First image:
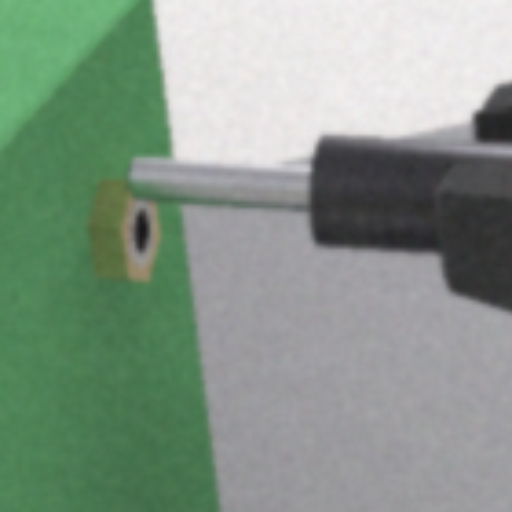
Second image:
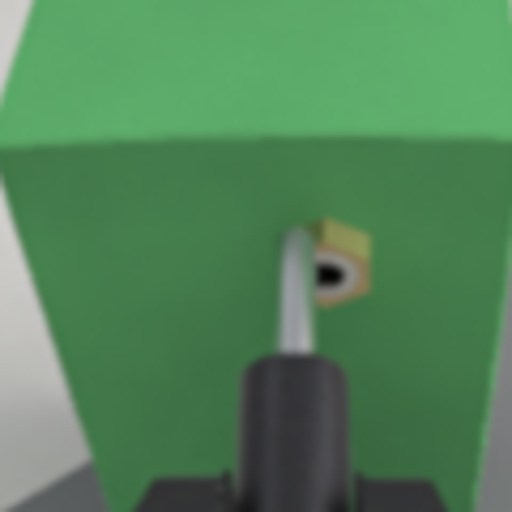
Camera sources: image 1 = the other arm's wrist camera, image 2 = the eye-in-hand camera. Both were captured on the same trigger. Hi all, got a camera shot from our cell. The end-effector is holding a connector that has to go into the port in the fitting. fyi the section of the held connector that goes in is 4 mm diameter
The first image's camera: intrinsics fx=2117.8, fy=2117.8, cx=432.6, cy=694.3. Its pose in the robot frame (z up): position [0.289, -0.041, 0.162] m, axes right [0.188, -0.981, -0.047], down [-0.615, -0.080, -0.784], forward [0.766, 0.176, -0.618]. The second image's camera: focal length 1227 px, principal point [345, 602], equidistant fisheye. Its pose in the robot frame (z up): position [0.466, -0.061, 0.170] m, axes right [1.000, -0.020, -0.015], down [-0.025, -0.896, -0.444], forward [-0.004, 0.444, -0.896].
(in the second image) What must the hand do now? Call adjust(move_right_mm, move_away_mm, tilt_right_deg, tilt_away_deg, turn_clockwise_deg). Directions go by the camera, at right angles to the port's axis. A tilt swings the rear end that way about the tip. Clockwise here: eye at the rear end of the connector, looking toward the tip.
adjust(3.3, 6.5, -2, -1, 0)

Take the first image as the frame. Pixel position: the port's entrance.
[141, 231]

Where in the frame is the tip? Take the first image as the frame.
[130, 178]

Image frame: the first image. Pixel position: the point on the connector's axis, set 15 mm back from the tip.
[289, 188]

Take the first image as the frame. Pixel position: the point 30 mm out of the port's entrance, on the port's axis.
[449, 251]

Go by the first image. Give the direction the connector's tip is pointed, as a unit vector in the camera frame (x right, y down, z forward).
[-0.98, -0.10, 0.16]

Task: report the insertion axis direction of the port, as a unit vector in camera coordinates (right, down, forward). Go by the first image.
[-0.97, -0.11, 0.21]

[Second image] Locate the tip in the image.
[294, 237]

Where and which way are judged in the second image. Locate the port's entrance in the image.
[325, 275]

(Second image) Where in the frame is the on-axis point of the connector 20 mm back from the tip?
[293, 402]

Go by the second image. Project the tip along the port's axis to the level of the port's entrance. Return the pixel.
[295, 231]

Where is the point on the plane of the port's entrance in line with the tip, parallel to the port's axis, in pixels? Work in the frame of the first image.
[121, 178]

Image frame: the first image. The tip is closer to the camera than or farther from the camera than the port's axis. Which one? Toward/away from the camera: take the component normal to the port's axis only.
Closer

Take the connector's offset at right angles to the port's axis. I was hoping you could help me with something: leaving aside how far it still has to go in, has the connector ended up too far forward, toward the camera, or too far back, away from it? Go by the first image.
forward
